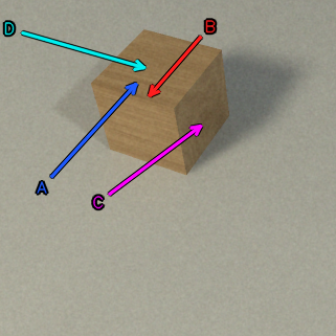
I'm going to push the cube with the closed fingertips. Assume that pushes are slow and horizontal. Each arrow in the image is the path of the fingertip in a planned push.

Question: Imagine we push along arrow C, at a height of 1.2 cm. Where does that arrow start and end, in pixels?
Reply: From (109, 193) to (200, 126)

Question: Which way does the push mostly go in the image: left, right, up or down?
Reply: right

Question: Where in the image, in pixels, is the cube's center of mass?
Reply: (164, 100)

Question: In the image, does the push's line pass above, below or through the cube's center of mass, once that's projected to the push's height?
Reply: Below it

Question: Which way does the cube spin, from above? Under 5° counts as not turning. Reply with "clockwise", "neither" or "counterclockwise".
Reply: counterclockwise
